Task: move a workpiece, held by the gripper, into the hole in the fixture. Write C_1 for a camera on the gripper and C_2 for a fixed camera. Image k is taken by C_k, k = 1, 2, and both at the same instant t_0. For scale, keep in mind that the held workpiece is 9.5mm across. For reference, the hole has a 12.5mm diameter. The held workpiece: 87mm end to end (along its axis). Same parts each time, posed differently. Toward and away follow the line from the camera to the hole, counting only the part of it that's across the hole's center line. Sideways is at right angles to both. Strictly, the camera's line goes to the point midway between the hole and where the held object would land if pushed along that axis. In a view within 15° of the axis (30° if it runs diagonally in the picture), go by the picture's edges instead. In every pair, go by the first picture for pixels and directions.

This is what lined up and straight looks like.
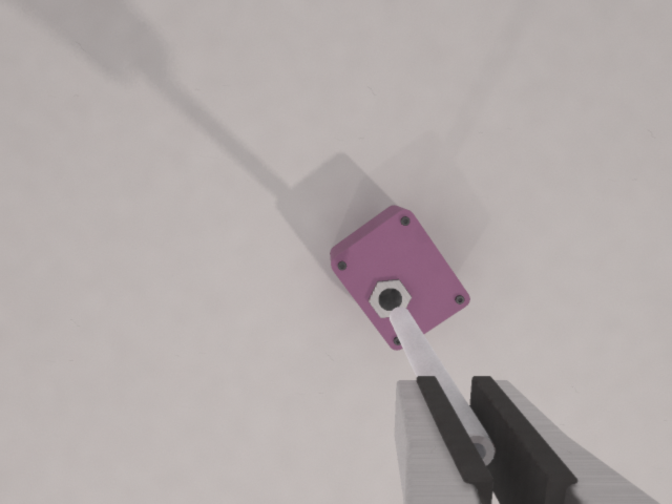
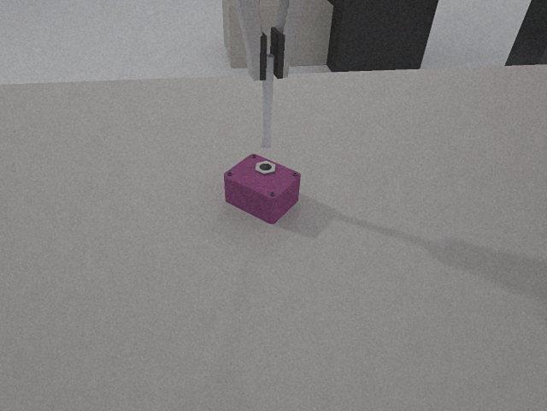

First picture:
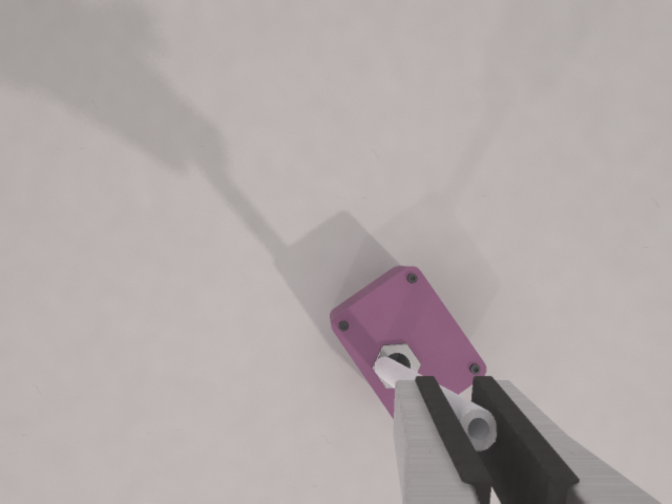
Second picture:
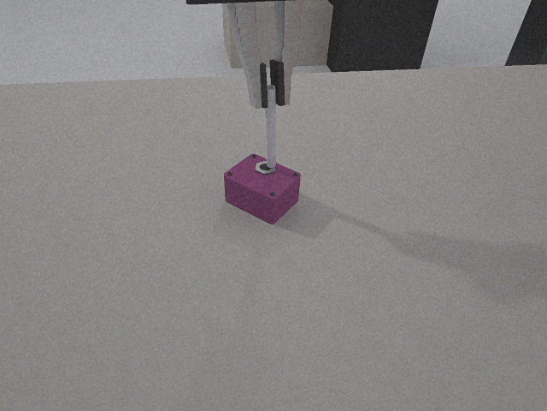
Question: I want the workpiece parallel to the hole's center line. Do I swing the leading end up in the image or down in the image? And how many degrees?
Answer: 5.8° up
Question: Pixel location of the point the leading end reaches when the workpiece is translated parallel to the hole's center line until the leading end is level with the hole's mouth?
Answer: [384, 366]

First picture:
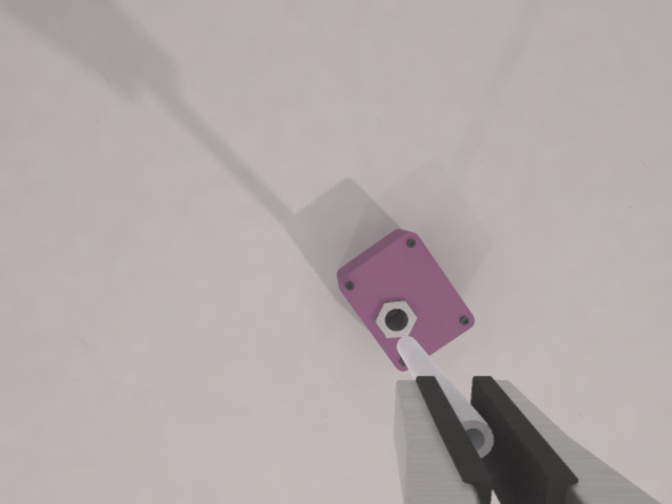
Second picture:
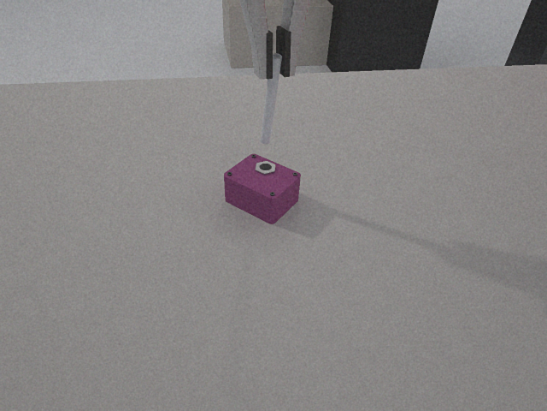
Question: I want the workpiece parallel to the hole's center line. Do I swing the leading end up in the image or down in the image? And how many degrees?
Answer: 6.9° up
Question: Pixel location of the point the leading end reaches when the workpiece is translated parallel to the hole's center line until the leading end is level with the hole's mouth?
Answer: [395, 327]

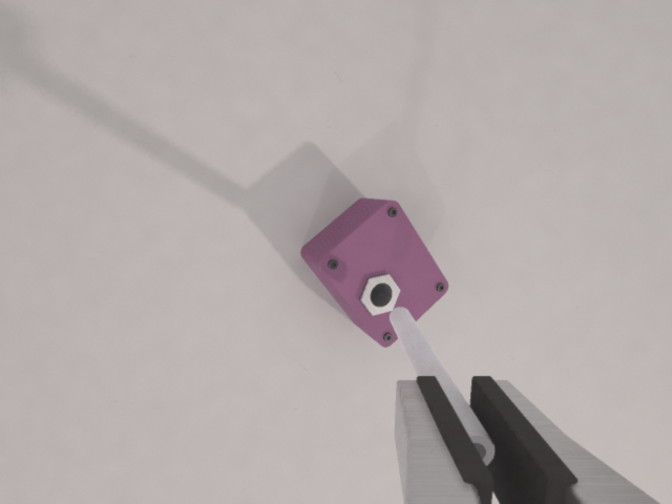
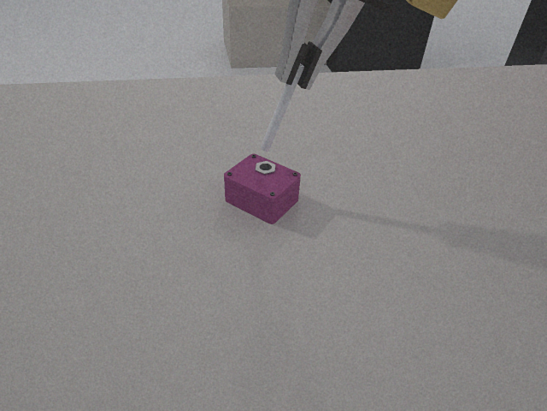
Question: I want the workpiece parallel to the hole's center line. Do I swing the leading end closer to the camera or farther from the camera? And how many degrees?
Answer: 17.1° closer
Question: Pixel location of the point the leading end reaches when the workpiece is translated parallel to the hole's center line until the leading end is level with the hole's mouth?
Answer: [380, 305]
